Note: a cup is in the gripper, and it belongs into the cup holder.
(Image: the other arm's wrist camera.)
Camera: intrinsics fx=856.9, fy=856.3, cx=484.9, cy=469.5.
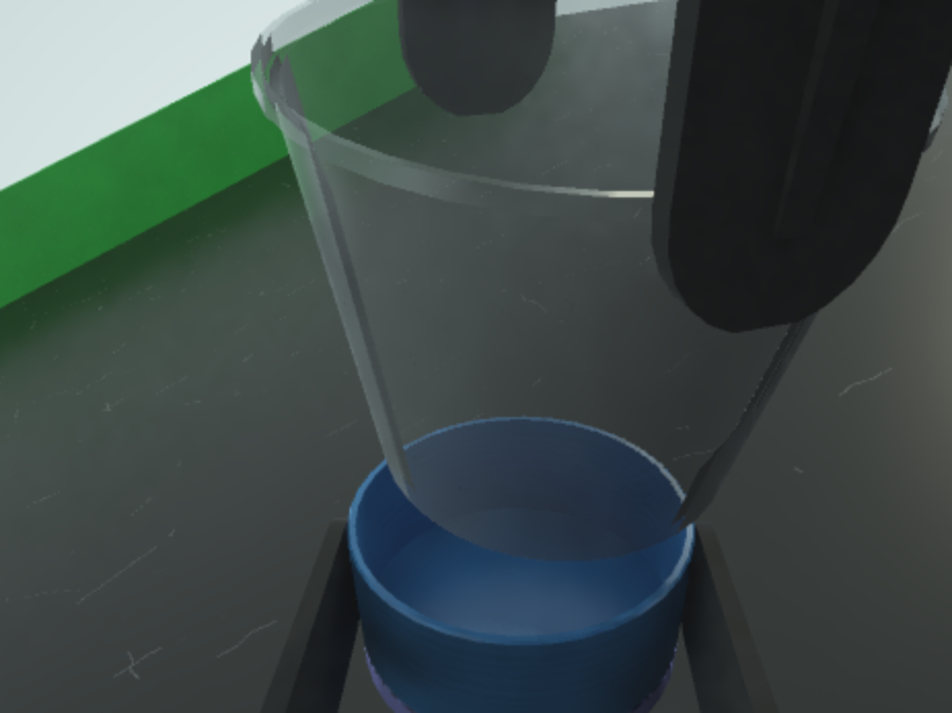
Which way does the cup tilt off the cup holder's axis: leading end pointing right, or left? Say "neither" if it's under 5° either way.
neither
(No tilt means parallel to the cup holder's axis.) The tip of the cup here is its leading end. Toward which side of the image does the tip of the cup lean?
Left
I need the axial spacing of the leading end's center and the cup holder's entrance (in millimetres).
16.8 mm
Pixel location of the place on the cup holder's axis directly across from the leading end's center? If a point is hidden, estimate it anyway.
(520, 425)
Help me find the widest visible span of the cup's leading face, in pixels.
342 px
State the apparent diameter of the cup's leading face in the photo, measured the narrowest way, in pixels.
223 px
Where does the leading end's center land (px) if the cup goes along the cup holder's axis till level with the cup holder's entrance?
(550, 518)
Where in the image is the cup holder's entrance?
(519, 511)
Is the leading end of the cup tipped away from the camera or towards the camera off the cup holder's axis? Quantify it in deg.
Away, 6°
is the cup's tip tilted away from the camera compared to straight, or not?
yes
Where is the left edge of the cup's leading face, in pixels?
(385, 423)
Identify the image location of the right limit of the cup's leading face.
(723, 441)
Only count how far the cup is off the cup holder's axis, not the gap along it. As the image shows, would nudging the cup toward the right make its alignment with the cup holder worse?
Yes
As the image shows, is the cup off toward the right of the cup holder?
Yes
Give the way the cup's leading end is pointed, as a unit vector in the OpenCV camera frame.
[-0.02, 0.73, 0.68]
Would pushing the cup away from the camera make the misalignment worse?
No
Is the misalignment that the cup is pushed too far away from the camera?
No
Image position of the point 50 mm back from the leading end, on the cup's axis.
(588, 81)
